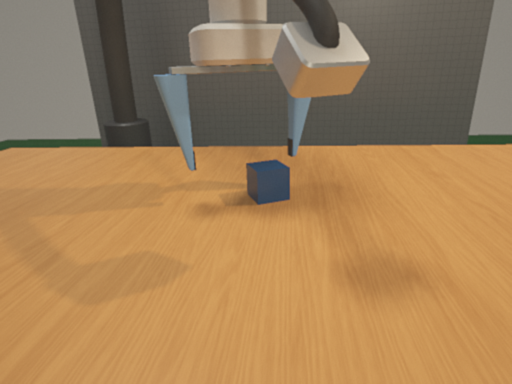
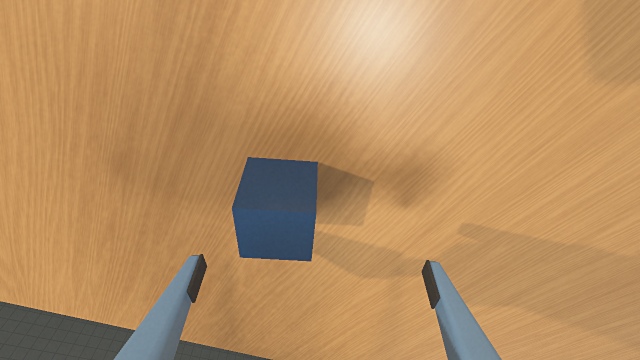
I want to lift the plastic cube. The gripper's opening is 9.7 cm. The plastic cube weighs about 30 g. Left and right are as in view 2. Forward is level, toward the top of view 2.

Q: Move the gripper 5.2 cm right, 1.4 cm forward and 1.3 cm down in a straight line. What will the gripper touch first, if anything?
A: The plastic cube
